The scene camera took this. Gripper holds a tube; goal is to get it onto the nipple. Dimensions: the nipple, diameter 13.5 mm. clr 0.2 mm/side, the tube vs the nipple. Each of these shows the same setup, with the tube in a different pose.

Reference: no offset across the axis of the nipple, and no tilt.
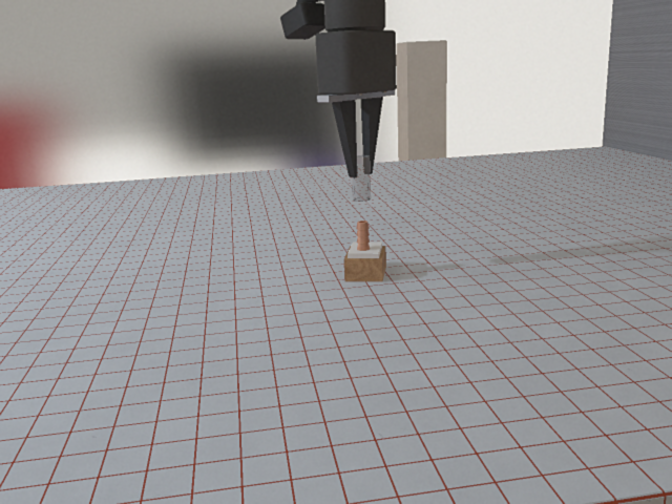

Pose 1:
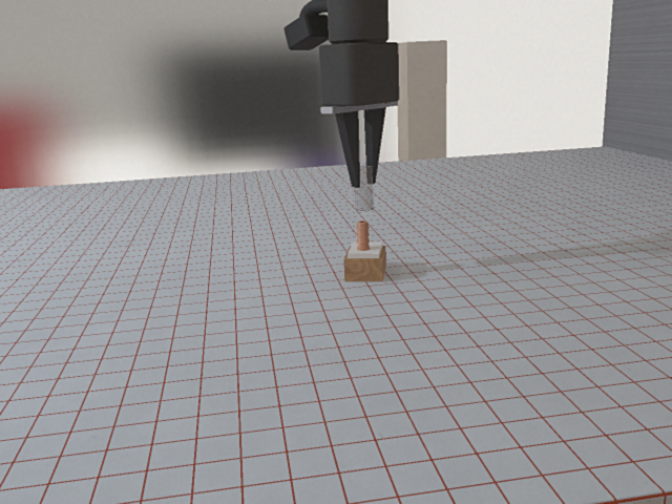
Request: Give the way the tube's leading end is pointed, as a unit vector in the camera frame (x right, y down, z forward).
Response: [0.06, 0.98, 0.21]

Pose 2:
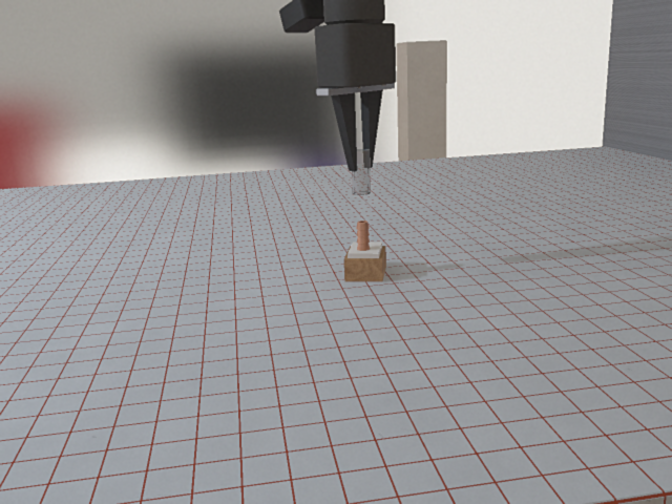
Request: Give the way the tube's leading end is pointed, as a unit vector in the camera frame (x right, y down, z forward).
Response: [0.04, 0.96, 0.28]

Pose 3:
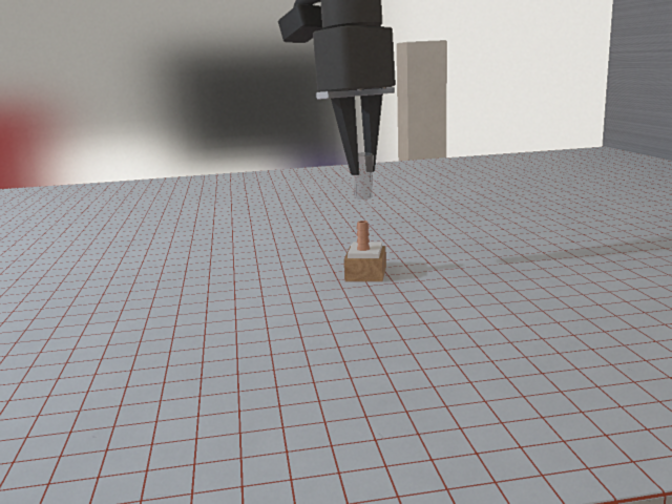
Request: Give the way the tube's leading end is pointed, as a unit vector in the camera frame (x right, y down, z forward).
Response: [0.00, 0.93, 0.37]

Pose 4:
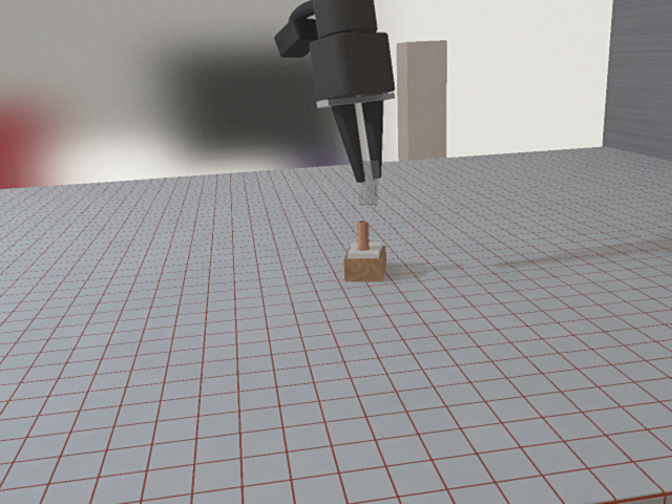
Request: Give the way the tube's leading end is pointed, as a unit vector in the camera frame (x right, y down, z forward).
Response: [-0.01, 0.99, 0.17]

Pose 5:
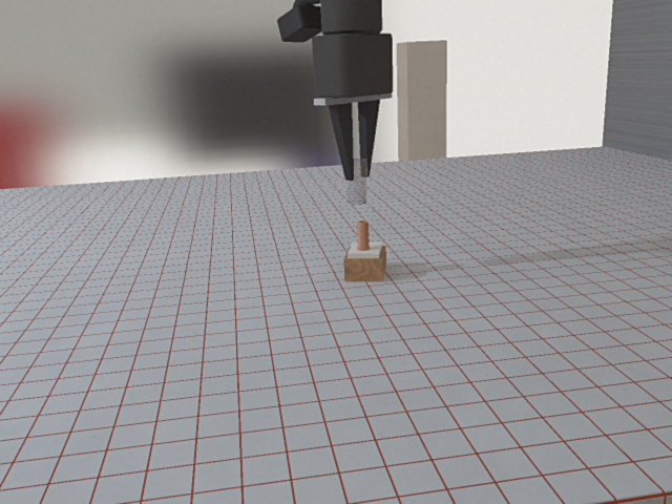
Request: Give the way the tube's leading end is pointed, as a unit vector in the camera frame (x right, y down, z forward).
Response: [-0.01, 0.96, 0.27]

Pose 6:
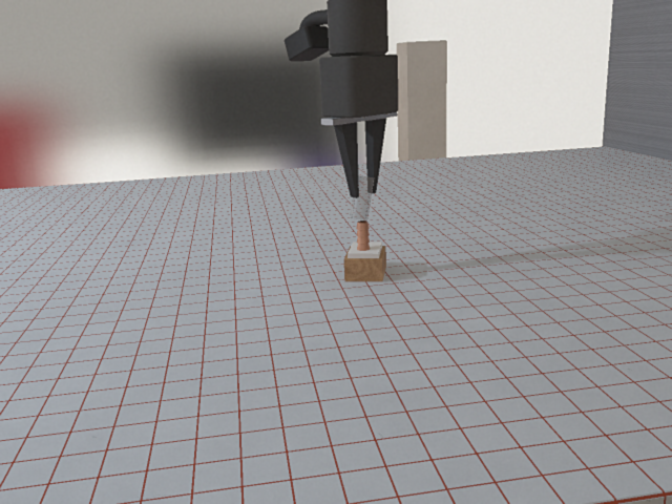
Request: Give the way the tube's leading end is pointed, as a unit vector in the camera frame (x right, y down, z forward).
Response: [-0.15, 0.99, 0.07]

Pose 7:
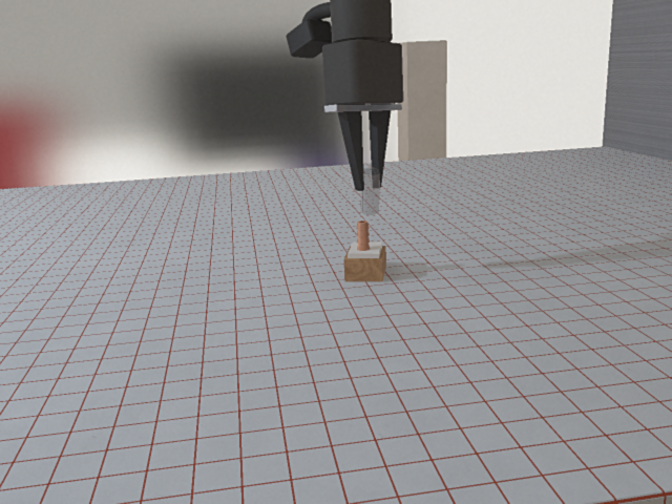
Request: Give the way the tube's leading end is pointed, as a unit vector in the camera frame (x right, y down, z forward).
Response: [0.03, 0.84, 0.54]
